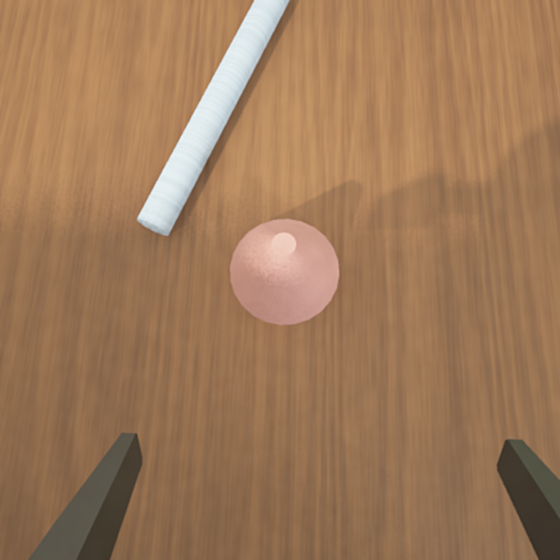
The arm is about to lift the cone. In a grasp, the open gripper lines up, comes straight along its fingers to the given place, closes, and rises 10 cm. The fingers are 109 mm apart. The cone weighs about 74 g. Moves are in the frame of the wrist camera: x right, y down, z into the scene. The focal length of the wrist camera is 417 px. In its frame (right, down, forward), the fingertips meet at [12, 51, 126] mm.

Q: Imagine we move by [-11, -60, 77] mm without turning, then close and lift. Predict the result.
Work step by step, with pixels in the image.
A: Open fingertips: [171, 261] and [395, 263]
Their height above the table: 62 mm
Way in: clear.
Between the pads: nothing. They close 10 mm short of it.
Answer: The fingers miss it, and close on air.

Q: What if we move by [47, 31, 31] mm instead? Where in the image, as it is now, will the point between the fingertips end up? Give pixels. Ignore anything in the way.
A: [436, 498]

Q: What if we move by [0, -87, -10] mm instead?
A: [322, 150]

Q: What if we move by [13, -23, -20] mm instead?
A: [379, 390]

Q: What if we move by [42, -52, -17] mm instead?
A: [485, 278]

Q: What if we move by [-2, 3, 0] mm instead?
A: [312, 458]

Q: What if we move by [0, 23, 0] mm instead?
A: [319, 526]

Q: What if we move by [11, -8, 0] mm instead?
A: [355, 424]
